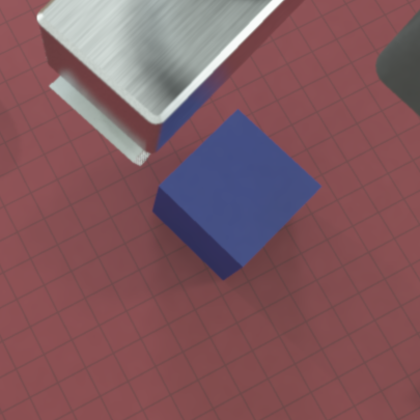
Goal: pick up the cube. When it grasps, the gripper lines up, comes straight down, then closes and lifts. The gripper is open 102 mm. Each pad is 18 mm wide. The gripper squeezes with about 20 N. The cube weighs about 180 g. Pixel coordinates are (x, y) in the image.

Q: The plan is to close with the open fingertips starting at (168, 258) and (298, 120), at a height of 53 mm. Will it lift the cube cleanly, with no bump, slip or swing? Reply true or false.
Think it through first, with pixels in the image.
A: Way in: clear.
The fingers overlap it by 6 mm from their tips.
Width at the pads: 58 mm
Once gripped, the pads press on it head-on.
Weight: about 180 g
Center of mass: (230, 199), 2 mm horizontally from the middle of where it's gripped
The pads can hold that.
Answer: true
